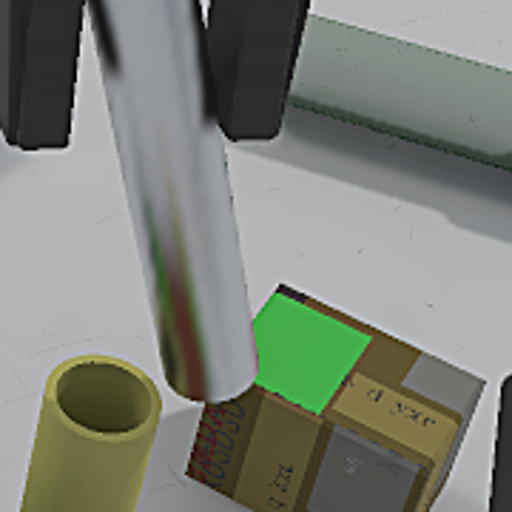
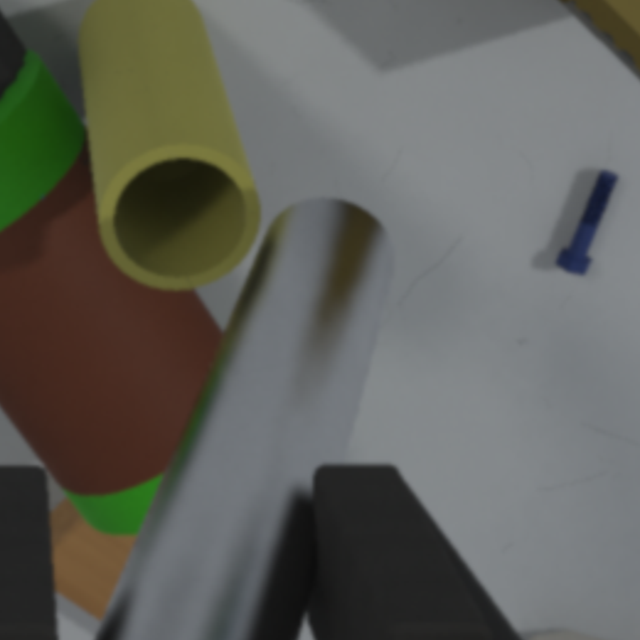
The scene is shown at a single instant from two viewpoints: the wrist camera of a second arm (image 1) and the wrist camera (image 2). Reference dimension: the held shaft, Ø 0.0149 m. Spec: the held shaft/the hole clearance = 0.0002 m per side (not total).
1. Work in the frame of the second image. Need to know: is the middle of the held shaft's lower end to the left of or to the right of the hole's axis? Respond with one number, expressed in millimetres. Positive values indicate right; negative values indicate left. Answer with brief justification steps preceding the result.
Tip at (327, 258), hole at (179, 218)
Gap along the axis ≈ 7.6 mm
Pushed straight in, it lands at (316, 228)
Its miss has a component of 128.4 px right
Scale that way ≈ 8.75 px/mm
Offset = 128.4 / 8.75 = 14.7 mm
Answer: 14.7
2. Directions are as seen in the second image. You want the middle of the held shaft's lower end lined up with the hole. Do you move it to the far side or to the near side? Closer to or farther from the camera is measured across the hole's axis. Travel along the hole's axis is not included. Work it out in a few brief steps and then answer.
The second image: tip at (327, 258), hole at (179, 218)
The first image: tip at (210, 365), hole at (103, 397)
Let g be the gap along the axis, d the offset away from the second image's camera, and s the offset to the right in the second image
s ≈ 14.7 mm
In the second image it looks 7.8 mm out along the axis: 0.45 g + 0.89 d - 0.07 s = 7.8
In the first image it looks 8.9 mm out along the axis: 0.69 g - 0.54 d + 0.48 s = 8.9
Solving: g = 7.5 mm, d = 6.1 mm
Answer: Near side
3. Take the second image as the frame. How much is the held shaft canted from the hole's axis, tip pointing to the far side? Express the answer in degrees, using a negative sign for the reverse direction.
6
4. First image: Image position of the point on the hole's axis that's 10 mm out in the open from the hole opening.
(113, 354)
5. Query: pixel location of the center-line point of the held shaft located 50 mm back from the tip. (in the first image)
(169, 142)
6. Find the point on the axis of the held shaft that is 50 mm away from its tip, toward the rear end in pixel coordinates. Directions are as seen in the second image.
(243, 505)
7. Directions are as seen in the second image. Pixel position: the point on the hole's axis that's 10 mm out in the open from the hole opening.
(188, 258)
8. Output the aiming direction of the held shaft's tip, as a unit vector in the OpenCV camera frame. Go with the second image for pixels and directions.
[0.32, -0.43, 0.85]
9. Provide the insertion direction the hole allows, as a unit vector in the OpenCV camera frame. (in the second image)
[0.01, -0.45, 0.89]
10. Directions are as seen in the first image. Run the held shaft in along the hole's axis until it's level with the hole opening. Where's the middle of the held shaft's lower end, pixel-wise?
(201, 398)
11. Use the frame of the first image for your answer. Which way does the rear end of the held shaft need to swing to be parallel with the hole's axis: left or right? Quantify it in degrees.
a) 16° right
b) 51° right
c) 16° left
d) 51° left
a
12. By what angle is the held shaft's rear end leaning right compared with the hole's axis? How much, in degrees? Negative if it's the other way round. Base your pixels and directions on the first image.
-16
